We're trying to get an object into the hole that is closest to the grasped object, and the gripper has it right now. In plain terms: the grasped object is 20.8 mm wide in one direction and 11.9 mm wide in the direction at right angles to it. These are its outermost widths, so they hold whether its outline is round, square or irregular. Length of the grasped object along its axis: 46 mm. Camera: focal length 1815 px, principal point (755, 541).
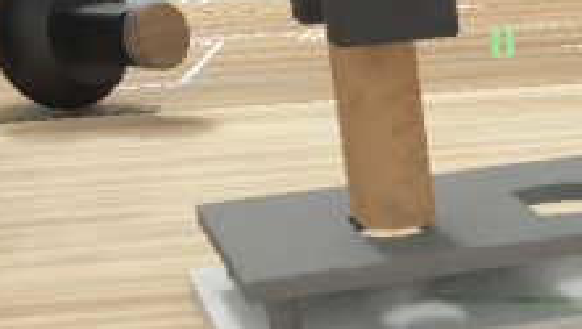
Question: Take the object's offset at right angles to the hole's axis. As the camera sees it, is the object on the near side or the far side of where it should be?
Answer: the near side
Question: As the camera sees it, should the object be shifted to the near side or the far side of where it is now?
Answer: the far side
